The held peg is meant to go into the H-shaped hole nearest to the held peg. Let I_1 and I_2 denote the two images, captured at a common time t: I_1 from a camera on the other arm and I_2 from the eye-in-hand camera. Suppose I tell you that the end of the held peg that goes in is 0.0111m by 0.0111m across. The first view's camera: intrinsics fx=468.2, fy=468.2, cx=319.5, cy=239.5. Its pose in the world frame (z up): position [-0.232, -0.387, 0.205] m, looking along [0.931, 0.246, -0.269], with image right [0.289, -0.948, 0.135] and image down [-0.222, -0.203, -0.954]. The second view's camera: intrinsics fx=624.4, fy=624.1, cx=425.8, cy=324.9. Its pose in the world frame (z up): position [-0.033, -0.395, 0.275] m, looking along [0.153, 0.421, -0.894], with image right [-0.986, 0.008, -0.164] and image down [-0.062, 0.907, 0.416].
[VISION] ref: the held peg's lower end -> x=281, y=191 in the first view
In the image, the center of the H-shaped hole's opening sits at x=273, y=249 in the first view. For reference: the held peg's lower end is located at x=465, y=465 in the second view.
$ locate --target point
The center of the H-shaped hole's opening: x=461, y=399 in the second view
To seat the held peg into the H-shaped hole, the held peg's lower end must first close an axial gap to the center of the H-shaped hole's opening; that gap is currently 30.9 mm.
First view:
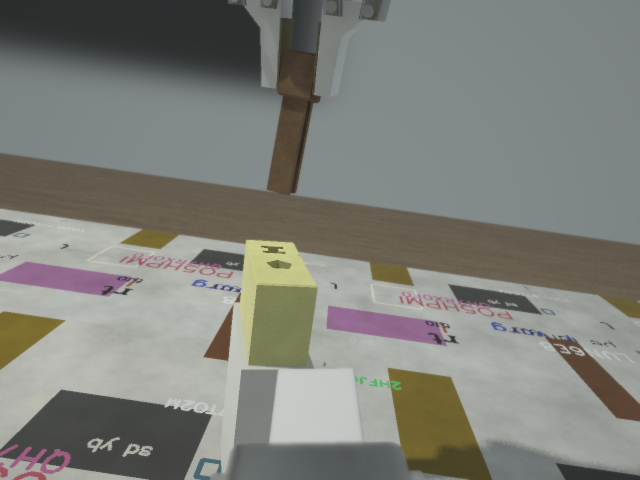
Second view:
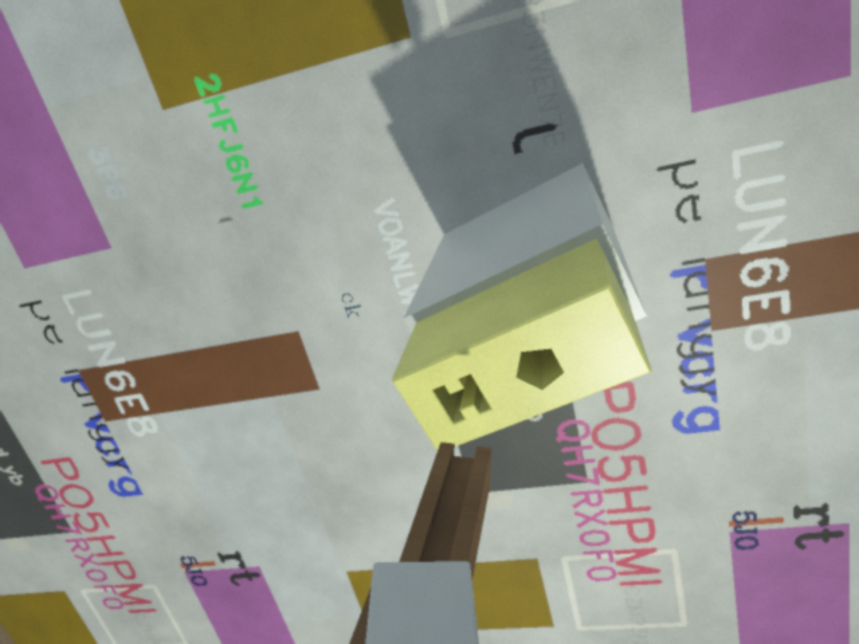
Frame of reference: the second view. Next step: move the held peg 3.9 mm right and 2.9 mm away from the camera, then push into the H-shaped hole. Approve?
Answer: Not yet. That move goes the wrong way. Swing the held peg's rear end 2.8° right and 2.8° away from the camera, pivoting on its tip. Twist it 29.9° counterclockwise, as seen from its rear end. Move the held peg 3.9 mm left and 2.9 mm away from the camera. Then push it straight in.
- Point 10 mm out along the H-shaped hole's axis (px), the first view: x=275, y=230
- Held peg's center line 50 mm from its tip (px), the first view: x=301, y=84
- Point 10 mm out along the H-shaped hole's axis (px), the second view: x=457, y=420
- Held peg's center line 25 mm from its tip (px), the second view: x=445, y=543
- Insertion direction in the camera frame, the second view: [0.16, -0.42, 0.89]
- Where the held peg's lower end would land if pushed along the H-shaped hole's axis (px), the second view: x=478, y=393
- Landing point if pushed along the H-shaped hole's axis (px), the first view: x=274, y=252
